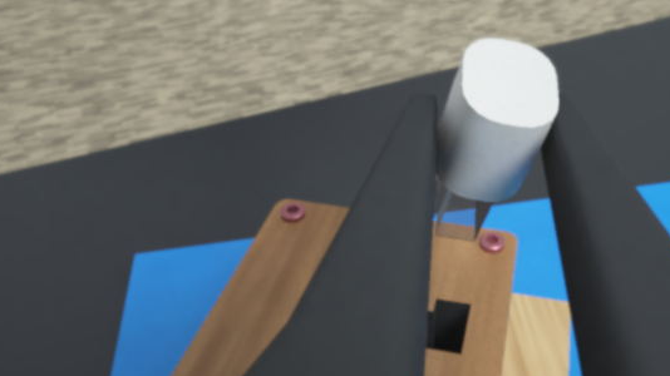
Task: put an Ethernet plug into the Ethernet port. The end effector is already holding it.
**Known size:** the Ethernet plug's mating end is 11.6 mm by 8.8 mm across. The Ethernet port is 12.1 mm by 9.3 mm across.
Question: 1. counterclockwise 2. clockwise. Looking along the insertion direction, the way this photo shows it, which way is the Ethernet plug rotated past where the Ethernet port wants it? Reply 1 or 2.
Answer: 1
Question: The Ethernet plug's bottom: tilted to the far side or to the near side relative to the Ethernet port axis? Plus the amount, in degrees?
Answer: 17° to the far side
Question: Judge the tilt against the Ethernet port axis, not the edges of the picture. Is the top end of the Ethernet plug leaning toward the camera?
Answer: Yes
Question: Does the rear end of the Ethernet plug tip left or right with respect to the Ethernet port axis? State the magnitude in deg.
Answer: 11° right
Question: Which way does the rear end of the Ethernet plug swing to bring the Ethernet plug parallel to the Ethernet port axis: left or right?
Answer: Left
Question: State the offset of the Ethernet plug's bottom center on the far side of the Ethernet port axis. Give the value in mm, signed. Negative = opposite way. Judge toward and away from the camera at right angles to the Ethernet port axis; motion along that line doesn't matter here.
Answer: -0.1
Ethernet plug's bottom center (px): (456, 209)
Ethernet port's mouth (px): (448, 325)
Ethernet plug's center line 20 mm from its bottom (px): (485, 139)
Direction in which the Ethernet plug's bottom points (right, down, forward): [-0.23, 0.66, 0.71]
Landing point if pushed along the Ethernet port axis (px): (449, 325)
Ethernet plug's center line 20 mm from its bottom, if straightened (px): (461, 110)
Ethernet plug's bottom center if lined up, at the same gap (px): (455, 208)
